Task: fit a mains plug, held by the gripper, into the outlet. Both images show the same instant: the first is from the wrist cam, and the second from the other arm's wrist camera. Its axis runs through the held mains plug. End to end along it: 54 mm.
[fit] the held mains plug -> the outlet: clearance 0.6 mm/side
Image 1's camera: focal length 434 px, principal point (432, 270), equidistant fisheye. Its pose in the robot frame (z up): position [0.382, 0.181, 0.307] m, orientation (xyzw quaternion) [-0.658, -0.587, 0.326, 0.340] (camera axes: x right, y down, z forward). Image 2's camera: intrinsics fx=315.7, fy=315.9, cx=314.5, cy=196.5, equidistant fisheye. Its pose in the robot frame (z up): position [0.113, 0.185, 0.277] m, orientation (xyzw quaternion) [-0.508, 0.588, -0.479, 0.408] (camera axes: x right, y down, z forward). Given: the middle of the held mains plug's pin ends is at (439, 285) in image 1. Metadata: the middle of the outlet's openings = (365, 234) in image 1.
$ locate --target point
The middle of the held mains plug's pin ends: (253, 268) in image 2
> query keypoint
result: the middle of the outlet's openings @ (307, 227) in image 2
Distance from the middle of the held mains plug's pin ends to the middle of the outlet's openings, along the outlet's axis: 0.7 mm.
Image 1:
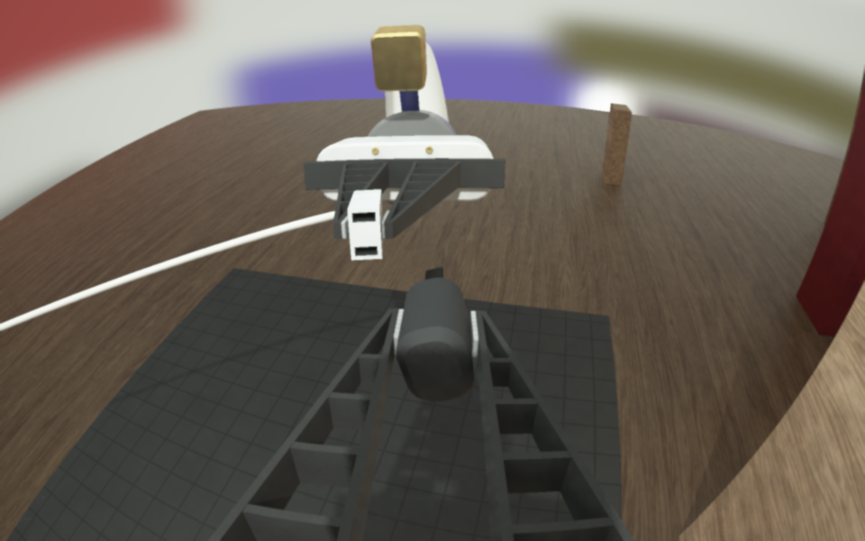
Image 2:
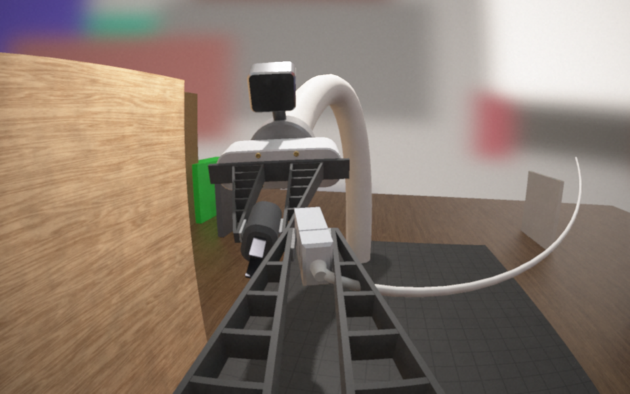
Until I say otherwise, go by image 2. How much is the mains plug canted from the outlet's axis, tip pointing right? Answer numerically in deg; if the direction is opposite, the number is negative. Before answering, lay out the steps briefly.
Tip at (253, 268)
50 mm back along its center line: (265, 220)
If it were straight, that would be at (255, 220)
The difference has a component of 9.9 px right
At about 1.61 px/mm, that's 9.9 / 1.61 = 6.1 mm
Its rear end leans asin(6.1 / 50) = 7° that way, so its tip points left
So: -7
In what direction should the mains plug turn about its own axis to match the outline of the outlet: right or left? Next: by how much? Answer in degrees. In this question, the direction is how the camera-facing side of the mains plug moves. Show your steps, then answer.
Across its tip, its midline runs from (246, 266) to (259, 269)
Matched to the outlet, that would run from (246, 268) to (259, 268)
So it's rolled about 15° right
So: left, 15°
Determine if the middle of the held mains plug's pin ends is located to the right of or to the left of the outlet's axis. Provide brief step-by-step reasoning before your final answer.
Tip at (253, 268), outlet at (307, 227)
Gap along the axis ≈ 0.7 mm
Pushed straight in, it lands at (253, 268)
Its miss has a component of 57.9 px left
Scale that way ≈ 2.17 px/mm
Offset = 57.9 / 2.17 = 26.7 mm
So: left
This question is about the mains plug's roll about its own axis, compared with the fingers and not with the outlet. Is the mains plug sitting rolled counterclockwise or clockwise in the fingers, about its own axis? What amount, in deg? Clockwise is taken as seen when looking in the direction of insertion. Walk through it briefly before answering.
Across its tip, its midline runs from (246, 266) to (259, 269)
Square in the fingers, that would run from (246, 268) to (259, 268)
So it's rolled about 16° counterclockwise
So: counterclockwise, 16°
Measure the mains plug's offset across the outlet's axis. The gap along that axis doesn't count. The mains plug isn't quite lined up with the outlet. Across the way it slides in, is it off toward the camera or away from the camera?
away
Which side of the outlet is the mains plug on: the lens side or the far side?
the far side
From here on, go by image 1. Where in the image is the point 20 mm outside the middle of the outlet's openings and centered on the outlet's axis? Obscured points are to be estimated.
(361, 254)
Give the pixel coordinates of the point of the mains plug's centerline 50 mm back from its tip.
(435, 363)
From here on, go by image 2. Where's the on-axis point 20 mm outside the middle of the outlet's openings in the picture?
(302, 208)
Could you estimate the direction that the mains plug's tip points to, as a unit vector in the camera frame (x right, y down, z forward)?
[0.03, 0.39, -0.92]
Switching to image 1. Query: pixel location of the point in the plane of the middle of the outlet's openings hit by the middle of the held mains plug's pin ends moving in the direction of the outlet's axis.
(438, 284)
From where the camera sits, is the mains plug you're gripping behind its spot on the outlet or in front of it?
Behind
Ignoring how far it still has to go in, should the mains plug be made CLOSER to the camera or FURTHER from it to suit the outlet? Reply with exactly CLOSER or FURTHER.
CLOSER
